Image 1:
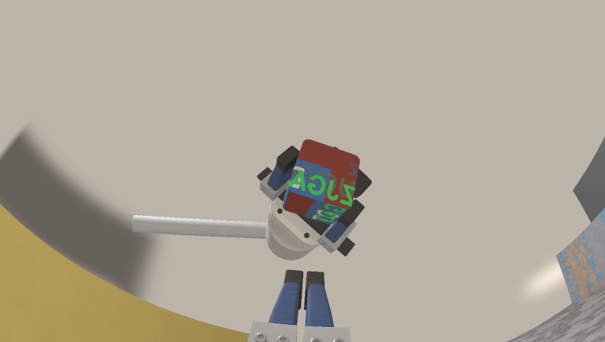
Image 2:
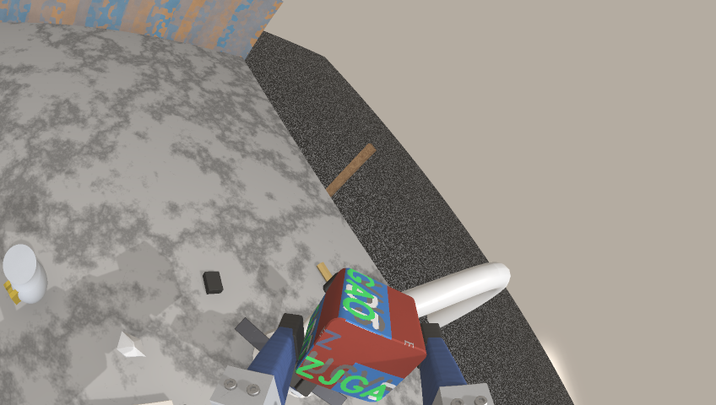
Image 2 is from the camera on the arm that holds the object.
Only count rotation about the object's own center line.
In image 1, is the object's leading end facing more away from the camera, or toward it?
Toward

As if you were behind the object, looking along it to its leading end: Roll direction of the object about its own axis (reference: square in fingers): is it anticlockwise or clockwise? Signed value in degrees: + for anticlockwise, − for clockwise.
-26

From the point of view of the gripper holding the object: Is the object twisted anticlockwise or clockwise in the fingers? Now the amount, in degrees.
26 degrees clockwise
